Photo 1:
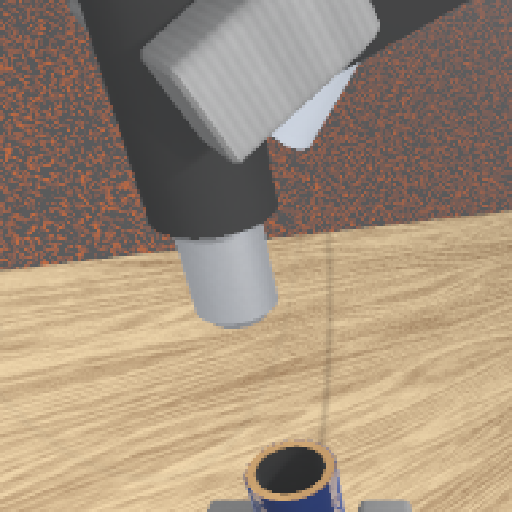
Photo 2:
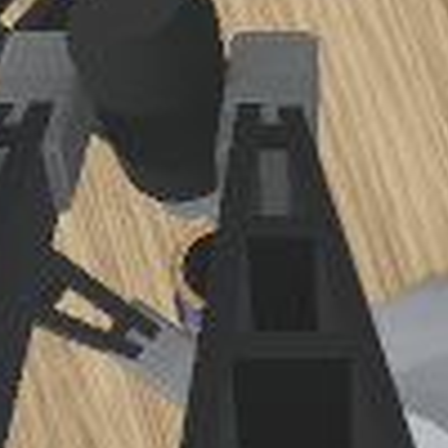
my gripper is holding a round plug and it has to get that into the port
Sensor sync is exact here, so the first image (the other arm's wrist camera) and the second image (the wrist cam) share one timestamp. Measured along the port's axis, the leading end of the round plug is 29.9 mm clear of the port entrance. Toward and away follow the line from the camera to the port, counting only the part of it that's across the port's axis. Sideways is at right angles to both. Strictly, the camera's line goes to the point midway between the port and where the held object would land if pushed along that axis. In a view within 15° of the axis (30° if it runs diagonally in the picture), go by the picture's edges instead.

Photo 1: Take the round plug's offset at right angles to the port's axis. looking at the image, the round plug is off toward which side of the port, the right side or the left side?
the left side
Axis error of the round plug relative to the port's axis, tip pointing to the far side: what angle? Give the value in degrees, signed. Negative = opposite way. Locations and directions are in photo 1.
0
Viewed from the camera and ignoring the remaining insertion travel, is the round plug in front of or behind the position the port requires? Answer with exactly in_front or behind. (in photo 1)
in_front
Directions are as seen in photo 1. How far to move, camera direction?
1 mm away from the camera.
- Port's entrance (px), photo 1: (290, 469)
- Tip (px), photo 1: (239, 313)
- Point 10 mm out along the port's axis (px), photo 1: (279, 422)
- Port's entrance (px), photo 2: (219, 266)
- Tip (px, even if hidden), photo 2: (194, 184)
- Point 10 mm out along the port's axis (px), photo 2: (212, 246)
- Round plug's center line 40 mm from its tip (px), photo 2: (149, 48)
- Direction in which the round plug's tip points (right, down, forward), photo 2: [0.00, 0.46, 0.89]
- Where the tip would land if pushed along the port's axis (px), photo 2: (217, 253)
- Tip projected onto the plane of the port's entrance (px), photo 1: (280, 476)
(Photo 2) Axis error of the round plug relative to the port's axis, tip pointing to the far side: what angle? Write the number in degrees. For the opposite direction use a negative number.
0
